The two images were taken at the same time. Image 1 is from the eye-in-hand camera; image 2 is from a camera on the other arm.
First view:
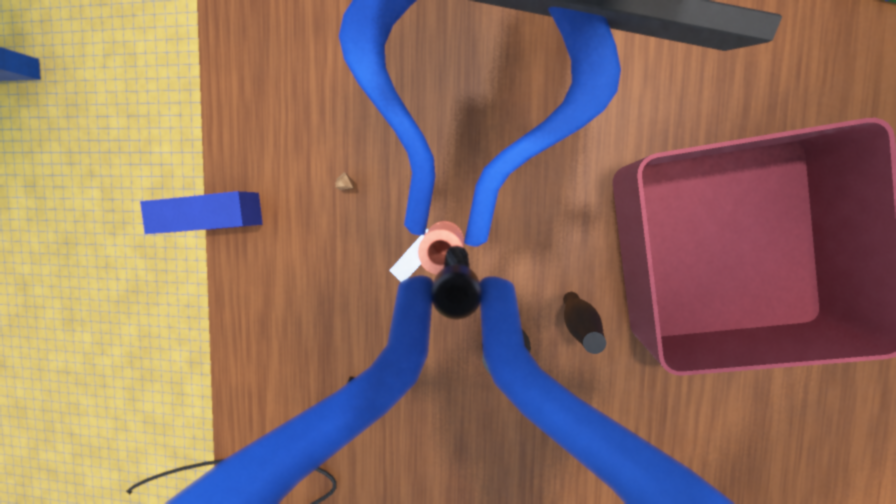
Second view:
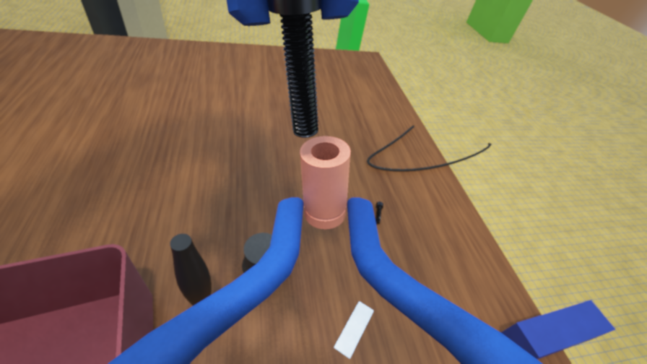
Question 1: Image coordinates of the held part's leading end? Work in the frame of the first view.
(456, 256)
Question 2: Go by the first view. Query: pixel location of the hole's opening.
(440, 252)
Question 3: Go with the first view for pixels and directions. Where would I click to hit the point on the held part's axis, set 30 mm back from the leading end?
(456, 295)
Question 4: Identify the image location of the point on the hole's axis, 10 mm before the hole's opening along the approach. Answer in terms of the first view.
(437, 259)
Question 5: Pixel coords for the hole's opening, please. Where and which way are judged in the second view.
(325, 151)
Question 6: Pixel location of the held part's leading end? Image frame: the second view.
(305, 131)
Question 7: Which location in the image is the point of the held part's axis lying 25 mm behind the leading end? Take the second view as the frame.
(295, 7)
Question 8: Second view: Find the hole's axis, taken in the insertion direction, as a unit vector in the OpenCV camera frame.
[0.00, 0.72, 0.70]
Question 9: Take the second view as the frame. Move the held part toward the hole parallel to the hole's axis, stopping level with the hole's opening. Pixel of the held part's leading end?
(306, 153)
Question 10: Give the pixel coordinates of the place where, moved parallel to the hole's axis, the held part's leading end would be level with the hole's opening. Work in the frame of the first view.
(457, 251)
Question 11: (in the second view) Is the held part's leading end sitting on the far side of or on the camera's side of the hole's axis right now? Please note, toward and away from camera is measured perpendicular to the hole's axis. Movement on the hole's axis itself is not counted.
Camera's side
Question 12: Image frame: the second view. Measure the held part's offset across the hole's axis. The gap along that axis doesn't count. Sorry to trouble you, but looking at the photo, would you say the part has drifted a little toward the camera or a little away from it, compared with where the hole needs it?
toward
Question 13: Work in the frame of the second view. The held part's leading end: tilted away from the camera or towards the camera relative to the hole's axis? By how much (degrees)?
Towards, 4°
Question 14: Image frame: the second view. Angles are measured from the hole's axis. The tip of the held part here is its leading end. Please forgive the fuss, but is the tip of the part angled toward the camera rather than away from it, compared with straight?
Yes
